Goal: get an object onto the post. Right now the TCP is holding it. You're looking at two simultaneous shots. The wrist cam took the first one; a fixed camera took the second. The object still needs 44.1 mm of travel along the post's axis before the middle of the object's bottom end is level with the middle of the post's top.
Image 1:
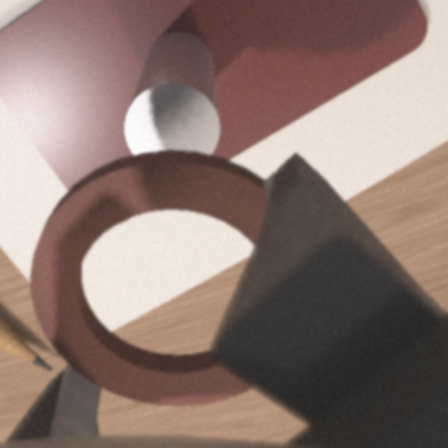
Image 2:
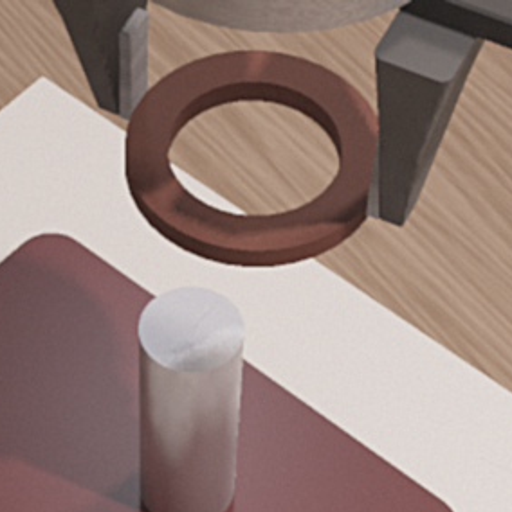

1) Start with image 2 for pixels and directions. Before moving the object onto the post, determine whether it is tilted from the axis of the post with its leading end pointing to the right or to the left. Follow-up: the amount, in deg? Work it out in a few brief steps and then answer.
Leading end at [253, 166]
10 mm back along its center line: [255, 129]
If it were straight, that would be at [255, 129]
The difference has a component of 0.3 px to the right
At about 5.75 px/mm, that's 0.3 / 5.75 = 0.1 mm
Its tail end leans asin(0.1 / 10) = 1° that way, so its leading end points to the left
Final answer: Left, 1 degree
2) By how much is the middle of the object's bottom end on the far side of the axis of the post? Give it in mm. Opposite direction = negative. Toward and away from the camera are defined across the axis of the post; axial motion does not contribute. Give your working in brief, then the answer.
Image 2: leading end at [253, 166], post at [191, 328]
Image 1: leading end at [175, 280], post at [172, 129]
Let g be the gap along the axis, d the offset away from image 2's camera, and s the offset to the right in image 2
s ≈ 10.0 mm
In image 2 it looks 29.4 mm out along the axis: 0.58 g + 0.81 d - 0.02 s = 29.4
In image 1 it looks 2.4 mm across the axis (right is positive): 0.97 d - 0.24 s = 2.4
Solving: g = 44.1 mm, d = 4.9 mm
Final answer: 4.9
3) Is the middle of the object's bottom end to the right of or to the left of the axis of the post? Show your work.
Leading end at [253, 166], post at [191, 328]
Gap along the axis ≈ 44.1 mm
Pushed straight on, it lands at [243, 310]
Its miss has a component of 51.4 px to the right
Scale that way ≈ 5.13 px/mm
Offset = 51.4 / 5.13 = 10.0 mm
Final answer: Right
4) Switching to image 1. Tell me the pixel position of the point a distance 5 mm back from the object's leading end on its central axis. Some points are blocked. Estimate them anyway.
[174, 297]
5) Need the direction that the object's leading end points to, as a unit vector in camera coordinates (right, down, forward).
[-0.11, -0.32, 0.94]
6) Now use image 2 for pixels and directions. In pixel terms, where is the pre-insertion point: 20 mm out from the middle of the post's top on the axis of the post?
[193, 267]
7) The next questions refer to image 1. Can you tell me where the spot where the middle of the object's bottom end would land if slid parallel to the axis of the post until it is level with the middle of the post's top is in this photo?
[179, 176]
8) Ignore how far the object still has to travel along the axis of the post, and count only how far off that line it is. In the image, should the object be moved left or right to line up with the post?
Left
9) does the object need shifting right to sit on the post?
no
